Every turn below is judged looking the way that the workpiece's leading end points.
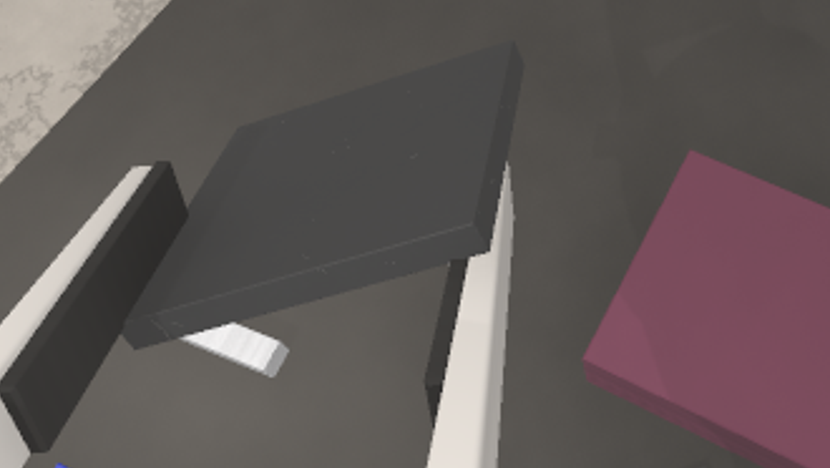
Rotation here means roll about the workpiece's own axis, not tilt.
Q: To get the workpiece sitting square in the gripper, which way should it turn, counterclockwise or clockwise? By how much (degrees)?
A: 18° clockwise
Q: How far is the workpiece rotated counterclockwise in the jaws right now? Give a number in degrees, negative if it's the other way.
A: 18
